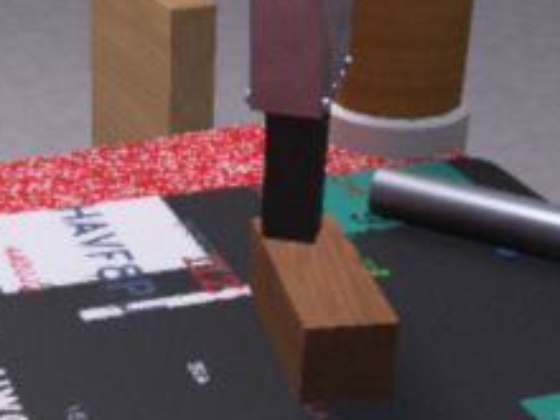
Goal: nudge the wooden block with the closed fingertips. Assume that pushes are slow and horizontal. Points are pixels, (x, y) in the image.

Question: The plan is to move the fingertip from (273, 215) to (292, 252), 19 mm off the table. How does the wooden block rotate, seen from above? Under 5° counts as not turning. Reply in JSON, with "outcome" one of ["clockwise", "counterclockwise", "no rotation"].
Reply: {"outcome": "no rotation"}
